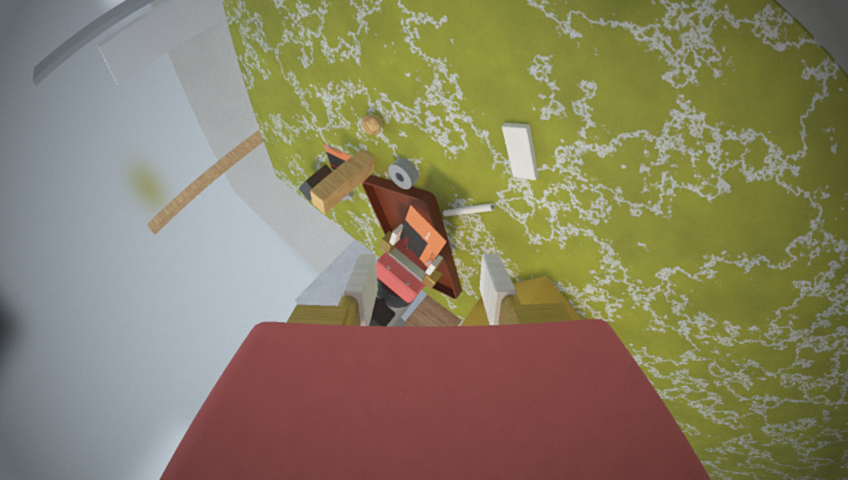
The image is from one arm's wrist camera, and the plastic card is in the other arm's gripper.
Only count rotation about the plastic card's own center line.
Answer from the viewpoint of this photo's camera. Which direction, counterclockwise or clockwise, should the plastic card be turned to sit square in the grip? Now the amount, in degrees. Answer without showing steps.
7° counterclockwise
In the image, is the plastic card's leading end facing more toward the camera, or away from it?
toward
